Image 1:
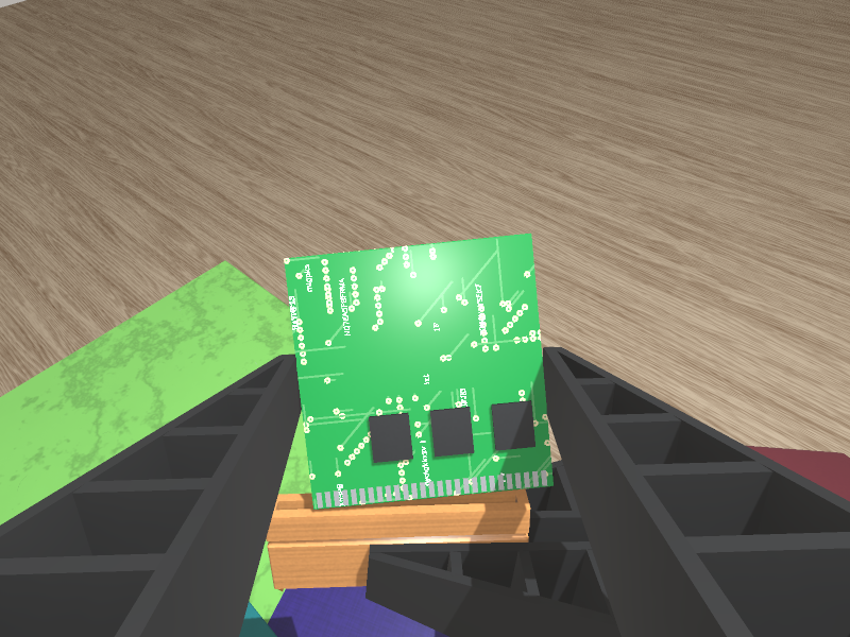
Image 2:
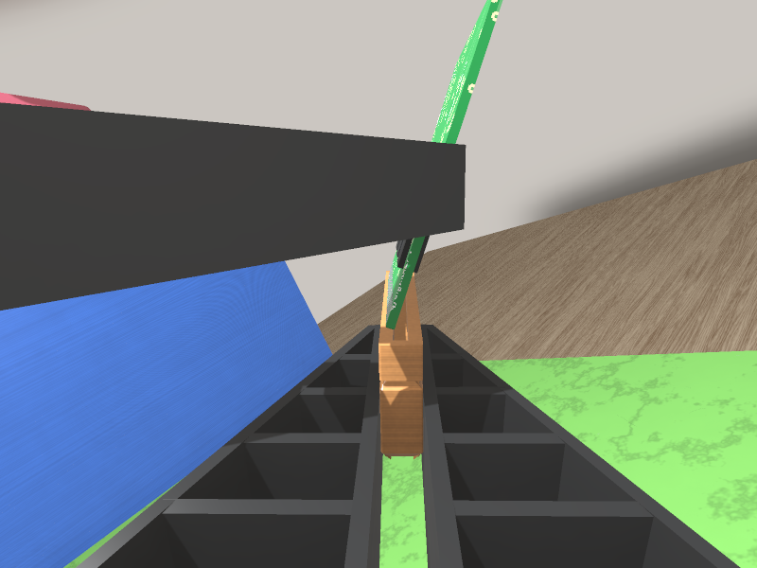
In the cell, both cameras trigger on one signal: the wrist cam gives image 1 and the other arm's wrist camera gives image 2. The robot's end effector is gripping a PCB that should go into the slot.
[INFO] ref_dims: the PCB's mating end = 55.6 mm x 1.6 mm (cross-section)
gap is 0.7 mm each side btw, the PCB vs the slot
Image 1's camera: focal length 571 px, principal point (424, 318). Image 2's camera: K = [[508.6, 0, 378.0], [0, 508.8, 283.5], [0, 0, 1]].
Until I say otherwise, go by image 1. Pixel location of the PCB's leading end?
(433, 497)
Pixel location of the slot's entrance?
(397, 501)
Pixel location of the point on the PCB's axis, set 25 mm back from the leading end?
(422, 391)
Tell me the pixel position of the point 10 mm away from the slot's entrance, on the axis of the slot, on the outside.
(395, 467)
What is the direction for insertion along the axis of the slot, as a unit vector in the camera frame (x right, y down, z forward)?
[0.02, 0.92, 0.38]
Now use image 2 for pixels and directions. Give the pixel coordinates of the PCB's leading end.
(390, 296)
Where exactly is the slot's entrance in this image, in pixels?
(400, 298)
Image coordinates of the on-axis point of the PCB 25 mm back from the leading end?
(425, 187)
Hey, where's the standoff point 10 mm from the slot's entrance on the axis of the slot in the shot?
(399, 257)
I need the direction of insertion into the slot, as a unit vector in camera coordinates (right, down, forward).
[0.02, 0.97, 0.24]
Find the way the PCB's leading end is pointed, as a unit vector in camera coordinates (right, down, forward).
[-0.30, 0.94, 0.17]
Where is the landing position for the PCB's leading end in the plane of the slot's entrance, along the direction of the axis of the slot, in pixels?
(390, 309)
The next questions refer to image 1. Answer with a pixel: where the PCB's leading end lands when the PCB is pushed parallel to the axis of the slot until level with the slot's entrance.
(433, 507)
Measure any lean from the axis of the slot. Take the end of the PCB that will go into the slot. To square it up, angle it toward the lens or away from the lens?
Away from the lens
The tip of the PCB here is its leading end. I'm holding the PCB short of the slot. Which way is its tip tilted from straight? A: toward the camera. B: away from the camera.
A
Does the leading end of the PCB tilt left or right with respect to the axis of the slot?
Right
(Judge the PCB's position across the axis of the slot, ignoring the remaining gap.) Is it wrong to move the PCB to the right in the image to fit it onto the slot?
Yes
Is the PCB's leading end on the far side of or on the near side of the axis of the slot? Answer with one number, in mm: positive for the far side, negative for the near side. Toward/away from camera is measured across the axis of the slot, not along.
-2.3
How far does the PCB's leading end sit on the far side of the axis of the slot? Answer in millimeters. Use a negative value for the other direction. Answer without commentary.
-2.3
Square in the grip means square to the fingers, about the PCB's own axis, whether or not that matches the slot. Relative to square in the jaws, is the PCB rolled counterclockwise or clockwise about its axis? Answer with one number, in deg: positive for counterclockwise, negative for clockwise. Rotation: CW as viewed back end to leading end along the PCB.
-1
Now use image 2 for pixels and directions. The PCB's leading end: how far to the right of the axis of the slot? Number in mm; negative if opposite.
-2.2
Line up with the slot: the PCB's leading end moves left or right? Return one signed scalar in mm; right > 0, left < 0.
2.2
